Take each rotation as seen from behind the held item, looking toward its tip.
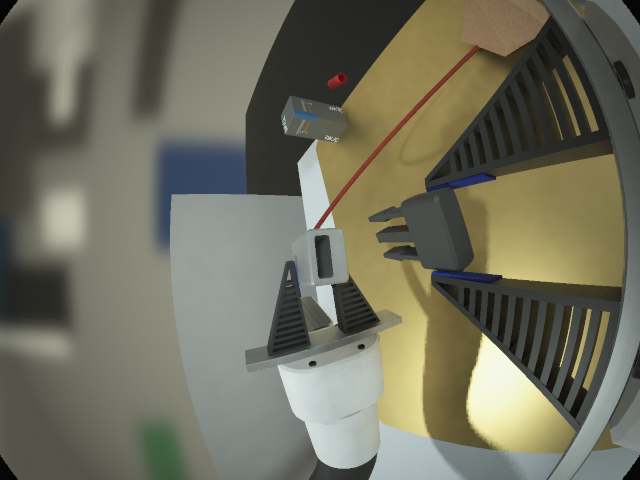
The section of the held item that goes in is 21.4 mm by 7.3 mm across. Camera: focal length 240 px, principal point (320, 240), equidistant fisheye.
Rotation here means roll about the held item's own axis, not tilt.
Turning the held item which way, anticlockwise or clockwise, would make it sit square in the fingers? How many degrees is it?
22.2° clockwise
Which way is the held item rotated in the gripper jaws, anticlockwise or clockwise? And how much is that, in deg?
22.2° anticlockwise
